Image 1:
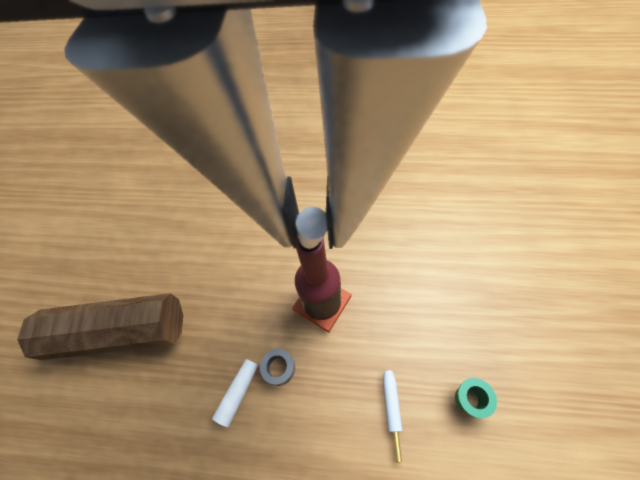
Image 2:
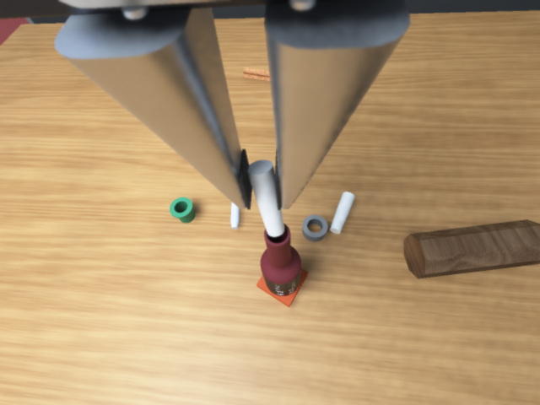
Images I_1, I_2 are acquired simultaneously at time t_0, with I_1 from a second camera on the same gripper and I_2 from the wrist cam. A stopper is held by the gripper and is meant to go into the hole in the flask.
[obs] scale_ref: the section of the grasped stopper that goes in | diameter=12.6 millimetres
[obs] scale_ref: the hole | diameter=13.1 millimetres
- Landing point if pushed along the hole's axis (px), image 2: (276, 232)
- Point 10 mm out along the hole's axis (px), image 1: (307, 232)
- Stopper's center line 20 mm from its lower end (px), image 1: (310, 232)
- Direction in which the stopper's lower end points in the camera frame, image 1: [-0.06, 0.14, 0.99]
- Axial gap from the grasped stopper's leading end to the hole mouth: 3.7 mm
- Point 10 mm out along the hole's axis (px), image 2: (276, 226)
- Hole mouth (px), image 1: (309, 241)
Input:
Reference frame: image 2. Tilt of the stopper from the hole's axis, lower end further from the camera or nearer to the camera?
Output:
Nearer
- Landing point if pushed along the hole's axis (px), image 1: (310, 241)
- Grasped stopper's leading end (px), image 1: (309, 238)
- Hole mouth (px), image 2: (277, 233)
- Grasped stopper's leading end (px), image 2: (275, 230)
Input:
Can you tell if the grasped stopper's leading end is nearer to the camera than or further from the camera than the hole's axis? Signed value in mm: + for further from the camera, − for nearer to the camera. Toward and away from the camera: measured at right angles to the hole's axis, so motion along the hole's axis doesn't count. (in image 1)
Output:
-0.6
